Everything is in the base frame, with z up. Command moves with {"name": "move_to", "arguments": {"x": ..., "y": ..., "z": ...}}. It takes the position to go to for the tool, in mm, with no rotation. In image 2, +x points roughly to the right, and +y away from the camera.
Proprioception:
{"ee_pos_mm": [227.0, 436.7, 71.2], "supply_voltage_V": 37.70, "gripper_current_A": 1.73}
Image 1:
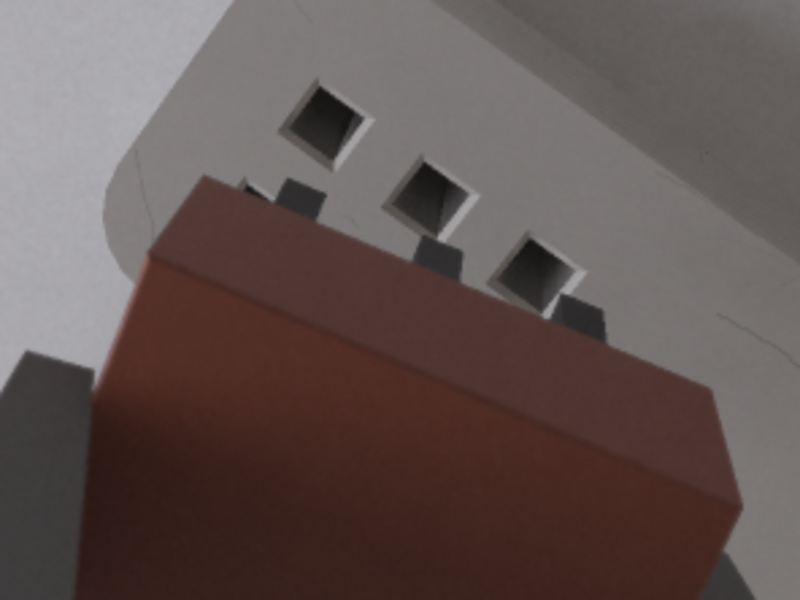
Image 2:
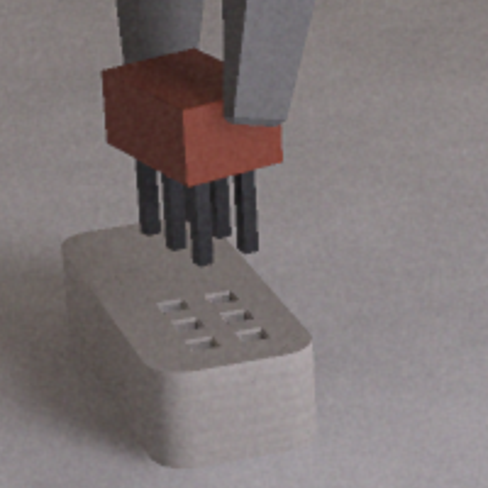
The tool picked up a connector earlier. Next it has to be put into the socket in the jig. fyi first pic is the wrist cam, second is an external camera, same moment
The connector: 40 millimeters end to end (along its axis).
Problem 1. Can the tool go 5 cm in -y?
{"name": "move_to", "arguments": {"x": 227.0, "y": 386.7, "z": 71.2}}
